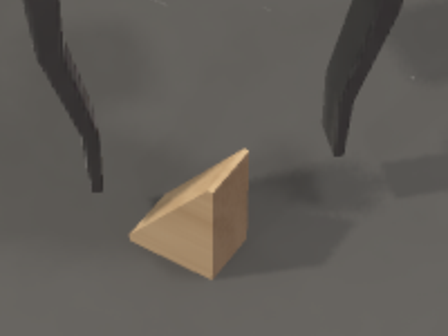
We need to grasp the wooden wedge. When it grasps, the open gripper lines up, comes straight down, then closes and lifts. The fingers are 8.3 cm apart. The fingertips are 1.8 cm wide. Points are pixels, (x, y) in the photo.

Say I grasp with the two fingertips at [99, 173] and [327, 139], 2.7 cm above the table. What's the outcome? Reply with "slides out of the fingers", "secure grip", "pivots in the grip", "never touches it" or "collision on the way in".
slides out of the fingers
